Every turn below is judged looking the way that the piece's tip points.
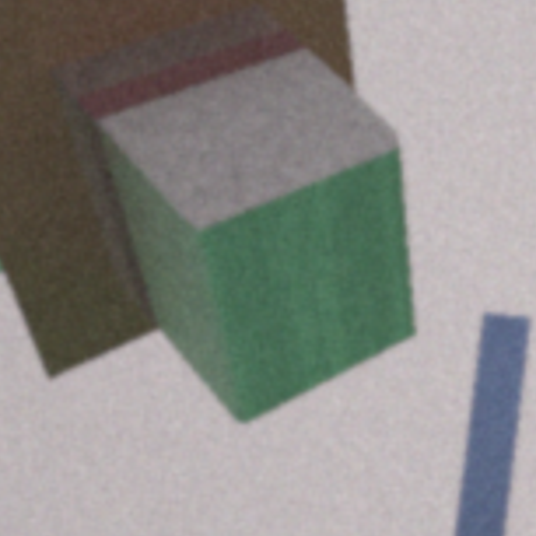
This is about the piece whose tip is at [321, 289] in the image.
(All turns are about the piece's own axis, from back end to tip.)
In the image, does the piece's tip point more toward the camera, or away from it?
Toward

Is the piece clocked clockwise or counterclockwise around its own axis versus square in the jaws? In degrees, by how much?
6 deg clockwise
